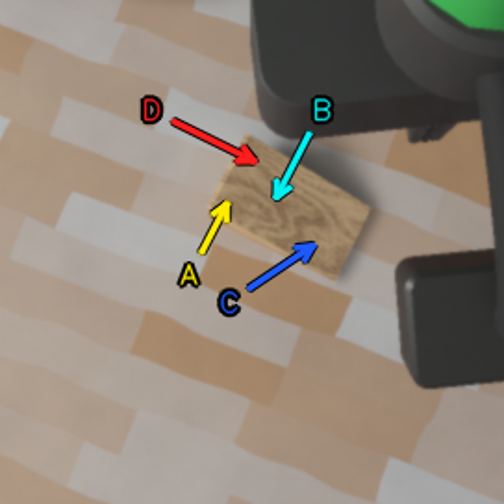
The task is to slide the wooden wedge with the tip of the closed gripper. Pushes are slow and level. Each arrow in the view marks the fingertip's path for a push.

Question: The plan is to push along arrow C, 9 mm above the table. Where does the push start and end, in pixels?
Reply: From (249, 288) to (312, 245)

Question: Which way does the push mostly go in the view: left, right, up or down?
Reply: right

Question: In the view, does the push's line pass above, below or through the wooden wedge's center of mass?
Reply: Below it

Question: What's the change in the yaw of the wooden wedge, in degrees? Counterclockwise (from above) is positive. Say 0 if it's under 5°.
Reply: 26
